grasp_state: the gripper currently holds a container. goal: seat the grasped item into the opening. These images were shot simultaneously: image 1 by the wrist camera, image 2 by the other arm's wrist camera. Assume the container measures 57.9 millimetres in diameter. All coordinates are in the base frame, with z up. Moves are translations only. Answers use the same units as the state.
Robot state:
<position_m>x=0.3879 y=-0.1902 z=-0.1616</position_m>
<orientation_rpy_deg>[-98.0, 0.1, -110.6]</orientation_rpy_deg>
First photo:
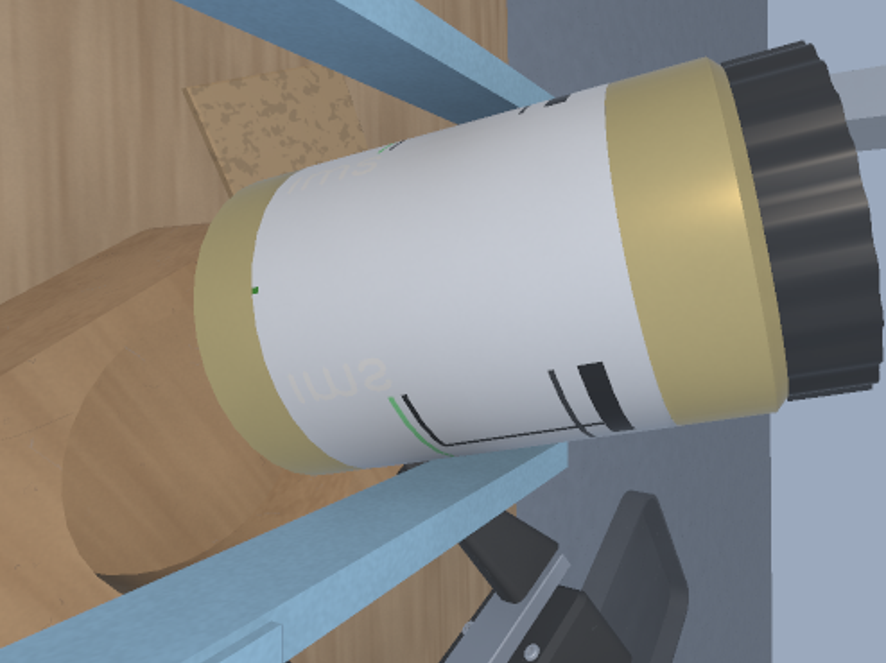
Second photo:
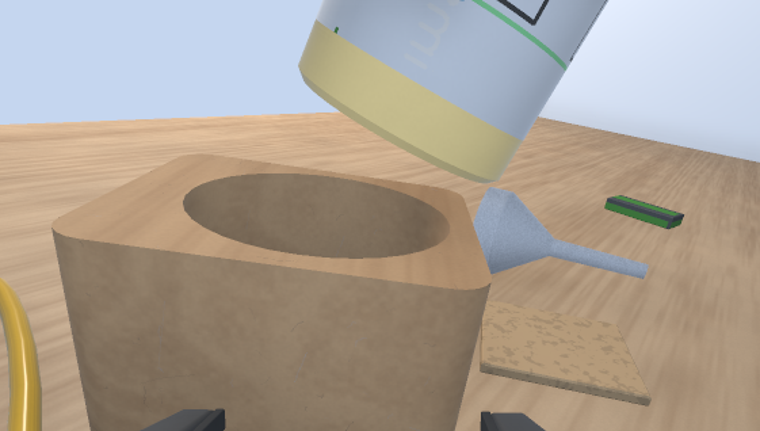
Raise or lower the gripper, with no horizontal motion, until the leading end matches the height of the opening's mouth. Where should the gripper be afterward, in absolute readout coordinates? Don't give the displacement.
x=0.3879 y=-0.1902 z=-0.1792

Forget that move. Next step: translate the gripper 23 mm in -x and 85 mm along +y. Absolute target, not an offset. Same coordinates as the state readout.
x=0.3649 y=-0.1052 z=-0.1616
